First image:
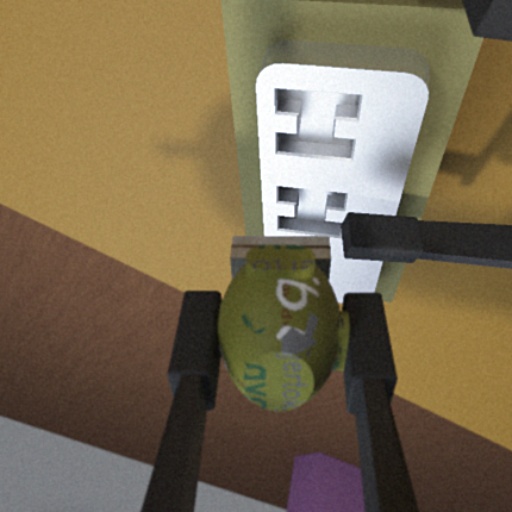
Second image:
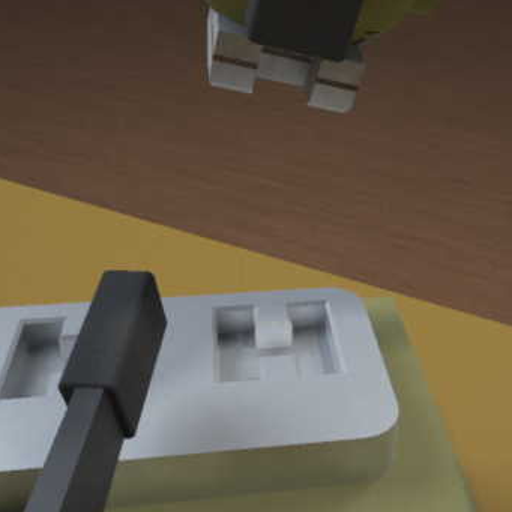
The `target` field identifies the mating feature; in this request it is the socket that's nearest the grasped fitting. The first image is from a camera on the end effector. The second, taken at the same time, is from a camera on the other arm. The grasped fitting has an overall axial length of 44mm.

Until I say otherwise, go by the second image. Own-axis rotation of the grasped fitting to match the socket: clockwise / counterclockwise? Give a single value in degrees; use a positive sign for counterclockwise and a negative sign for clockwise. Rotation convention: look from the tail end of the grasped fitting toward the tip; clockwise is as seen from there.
0

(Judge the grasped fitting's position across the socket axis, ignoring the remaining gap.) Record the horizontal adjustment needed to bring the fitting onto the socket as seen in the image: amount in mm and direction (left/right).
0.9 mm left

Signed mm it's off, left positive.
-0.9 mm

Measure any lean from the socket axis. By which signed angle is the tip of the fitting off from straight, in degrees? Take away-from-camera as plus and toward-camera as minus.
+8°

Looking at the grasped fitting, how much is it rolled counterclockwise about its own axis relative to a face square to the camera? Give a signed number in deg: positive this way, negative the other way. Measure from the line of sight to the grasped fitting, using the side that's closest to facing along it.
10

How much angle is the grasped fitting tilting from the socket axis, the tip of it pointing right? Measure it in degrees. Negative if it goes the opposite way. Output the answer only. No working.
-15

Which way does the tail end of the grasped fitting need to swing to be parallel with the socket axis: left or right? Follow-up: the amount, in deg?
left, 15°
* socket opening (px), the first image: [315, 126]
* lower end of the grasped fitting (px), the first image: [280, 269]
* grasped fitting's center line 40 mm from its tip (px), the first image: [278, 371]
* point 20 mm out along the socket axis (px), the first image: [308, 163]
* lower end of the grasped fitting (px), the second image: [274, 69]
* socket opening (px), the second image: [275, 338]
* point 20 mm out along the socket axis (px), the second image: [274, 272]
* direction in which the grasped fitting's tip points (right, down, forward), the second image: [-0.29, 0.74, 0.60]
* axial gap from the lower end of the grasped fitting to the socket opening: 69.2 mm
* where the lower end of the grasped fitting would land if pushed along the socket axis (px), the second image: [279, 333]
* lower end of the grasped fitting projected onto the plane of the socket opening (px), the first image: [310, 124]

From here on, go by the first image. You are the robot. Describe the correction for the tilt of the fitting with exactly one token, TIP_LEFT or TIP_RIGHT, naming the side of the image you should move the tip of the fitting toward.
TIP_RIGHT

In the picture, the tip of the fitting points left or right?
left

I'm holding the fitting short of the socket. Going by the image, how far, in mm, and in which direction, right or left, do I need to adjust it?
1.9 mm, right

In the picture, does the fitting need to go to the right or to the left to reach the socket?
It needs to go to the right.
